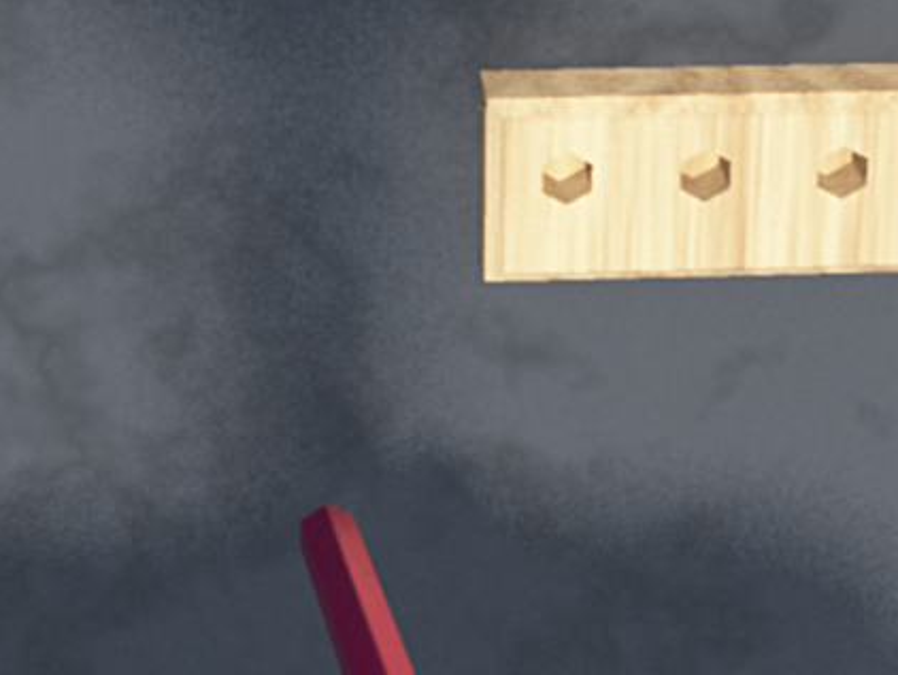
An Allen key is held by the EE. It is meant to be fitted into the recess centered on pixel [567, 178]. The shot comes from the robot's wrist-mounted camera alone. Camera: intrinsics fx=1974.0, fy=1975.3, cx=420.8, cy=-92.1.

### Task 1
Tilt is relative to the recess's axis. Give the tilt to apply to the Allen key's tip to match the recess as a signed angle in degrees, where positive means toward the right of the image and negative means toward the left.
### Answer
+11.0°
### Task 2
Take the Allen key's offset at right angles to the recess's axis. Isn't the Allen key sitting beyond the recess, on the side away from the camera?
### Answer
Yes
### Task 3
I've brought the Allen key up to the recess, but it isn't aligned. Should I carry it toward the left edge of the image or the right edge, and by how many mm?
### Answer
The right edge, 26.3 mm
